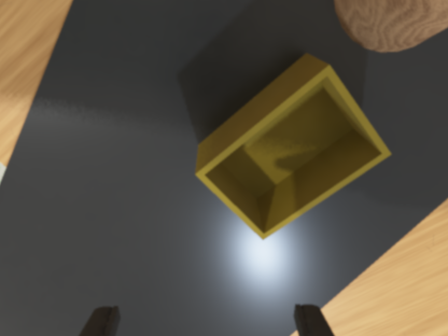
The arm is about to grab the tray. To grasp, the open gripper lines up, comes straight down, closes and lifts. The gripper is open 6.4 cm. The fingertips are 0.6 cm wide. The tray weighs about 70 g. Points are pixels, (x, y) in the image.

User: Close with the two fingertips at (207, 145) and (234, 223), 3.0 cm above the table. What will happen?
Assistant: It slips out as the fingers close.
